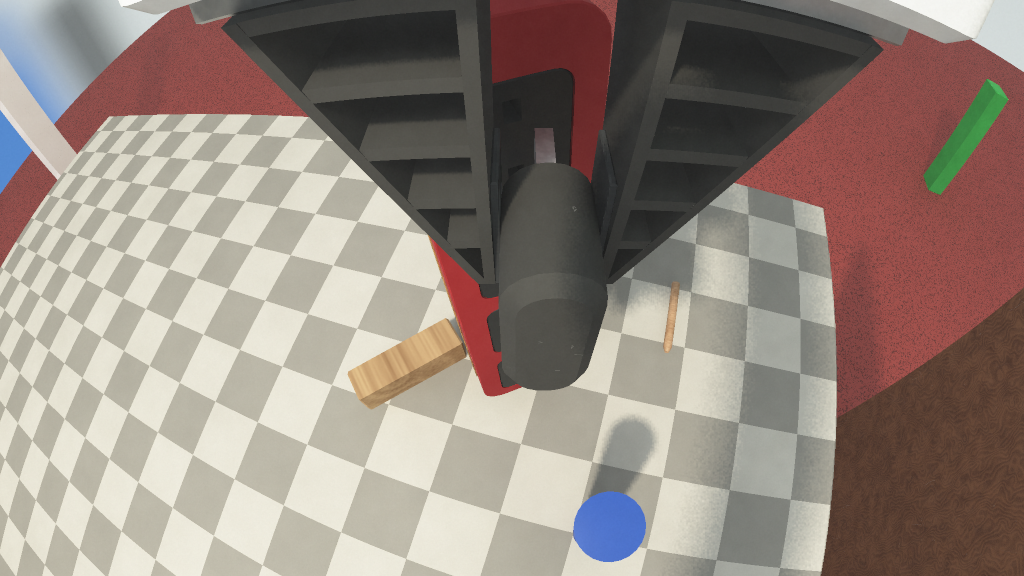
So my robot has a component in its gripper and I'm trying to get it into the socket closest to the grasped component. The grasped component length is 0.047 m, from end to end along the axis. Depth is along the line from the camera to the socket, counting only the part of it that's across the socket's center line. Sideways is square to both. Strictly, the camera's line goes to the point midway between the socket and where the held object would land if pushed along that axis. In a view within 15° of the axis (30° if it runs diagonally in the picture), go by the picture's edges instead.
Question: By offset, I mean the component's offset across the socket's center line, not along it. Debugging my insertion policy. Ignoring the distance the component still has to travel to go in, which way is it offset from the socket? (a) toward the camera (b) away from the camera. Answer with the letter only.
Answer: b
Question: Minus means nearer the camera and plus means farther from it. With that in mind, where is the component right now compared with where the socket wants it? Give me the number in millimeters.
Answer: +1.5 mm
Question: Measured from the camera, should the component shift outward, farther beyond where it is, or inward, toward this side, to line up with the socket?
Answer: Inward
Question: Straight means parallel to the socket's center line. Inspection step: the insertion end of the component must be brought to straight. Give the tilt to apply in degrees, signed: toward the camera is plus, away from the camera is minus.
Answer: 11.0°
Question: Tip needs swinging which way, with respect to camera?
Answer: Toward the camera.
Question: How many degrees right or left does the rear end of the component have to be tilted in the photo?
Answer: 18.5° right.
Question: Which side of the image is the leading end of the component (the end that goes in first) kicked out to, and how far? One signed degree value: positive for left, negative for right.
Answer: -18.5°
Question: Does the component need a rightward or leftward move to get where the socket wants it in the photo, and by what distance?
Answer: Leftward, 1.9 mm
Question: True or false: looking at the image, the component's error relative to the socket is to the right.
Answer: True
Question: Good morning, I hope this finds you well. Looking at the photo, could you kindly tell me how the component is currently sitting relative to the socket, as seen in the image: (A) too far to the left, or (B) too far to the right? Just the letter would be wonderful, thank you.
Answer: B
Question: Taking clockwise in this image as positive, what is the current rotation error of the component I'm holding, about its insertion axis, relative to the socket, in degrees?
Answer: +3.4°
